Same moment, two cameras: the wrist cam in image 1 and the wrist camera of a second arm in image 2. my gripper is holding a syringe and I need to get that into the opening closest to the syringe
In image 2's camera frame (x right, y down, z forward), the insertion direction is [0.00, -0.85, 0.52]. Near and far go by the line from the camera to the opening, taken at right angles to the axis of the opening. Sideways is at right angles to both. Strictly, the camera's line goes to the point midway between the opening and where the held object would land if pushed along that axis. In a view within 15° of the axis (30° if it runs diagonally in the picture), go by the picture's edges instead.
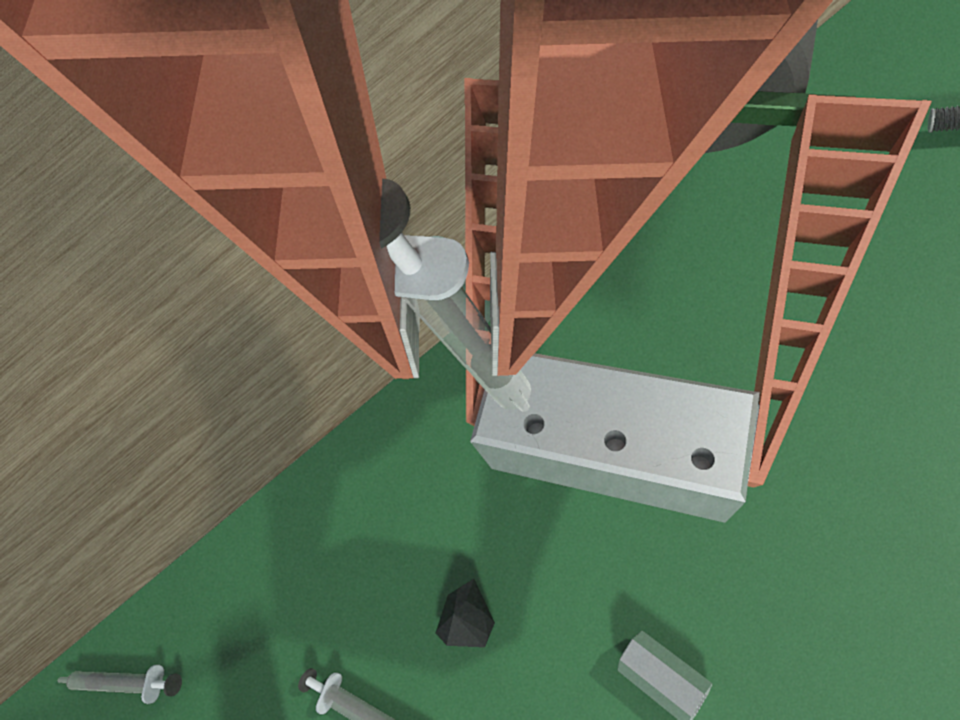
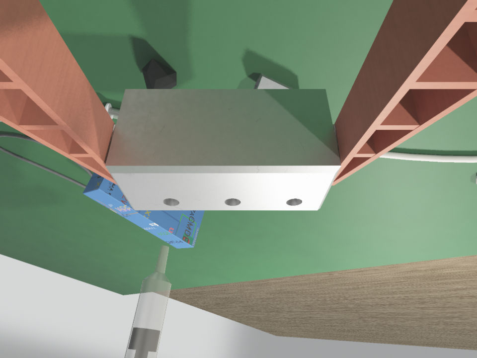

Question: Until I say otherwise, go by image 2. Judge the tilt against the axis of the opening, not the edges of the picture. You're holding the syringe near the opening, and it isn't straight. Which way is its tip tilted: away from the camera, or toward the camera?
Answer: toward
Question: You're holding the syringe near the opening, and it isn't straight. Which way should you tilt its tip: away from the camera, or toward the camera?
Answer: away
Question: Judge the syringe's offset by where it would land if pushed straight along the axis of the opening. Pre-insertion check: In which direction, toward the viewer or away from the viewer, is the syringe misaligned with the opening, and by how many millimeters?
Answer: Away from the viewer, 0.6 mm
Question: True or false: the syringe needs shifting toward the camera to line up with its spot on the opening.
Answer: True
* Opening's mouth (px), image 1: (533, 424)
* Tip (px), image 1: (524, 406)
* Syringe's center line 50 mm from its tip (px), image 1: (464, 331)
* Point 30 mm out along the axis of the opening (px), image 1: (519, 389)
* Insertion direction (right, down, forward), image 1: [0.20, 0.38, 0.90]
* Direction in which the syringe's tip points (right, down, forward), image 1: [0.30, 0.37, 0.88]
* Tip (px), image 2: (165, 246)
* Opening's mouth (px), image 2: (171, 202)
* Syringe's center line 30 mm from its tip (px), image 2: (144, 339)
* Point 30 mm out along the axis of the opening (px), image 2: (161, 281)
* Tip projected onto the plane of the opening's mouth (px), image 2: (170, 202)
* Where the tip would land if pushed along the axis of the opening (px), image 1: (532, 425)
